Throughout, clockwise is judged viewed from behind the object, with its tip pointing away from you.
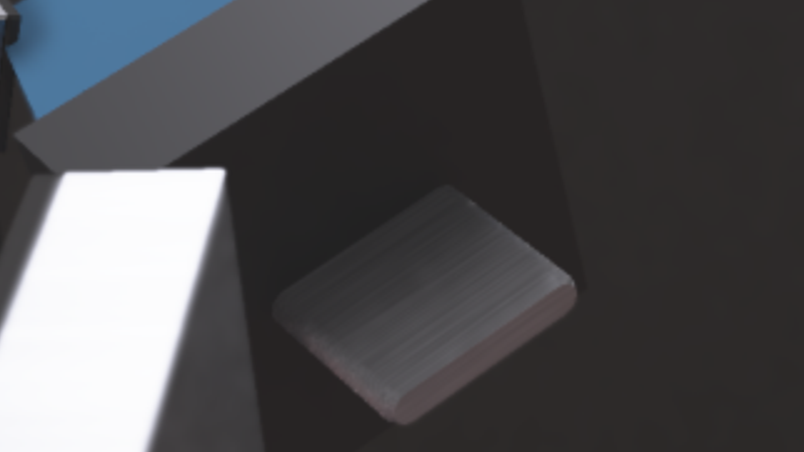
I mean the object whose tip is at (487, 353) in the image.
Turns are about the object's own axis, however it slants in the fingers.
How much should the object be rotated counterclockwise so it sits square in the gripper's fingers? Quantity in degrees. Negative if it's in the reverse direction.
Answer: 28
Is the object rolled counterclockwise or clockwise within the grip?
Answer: Clockwise
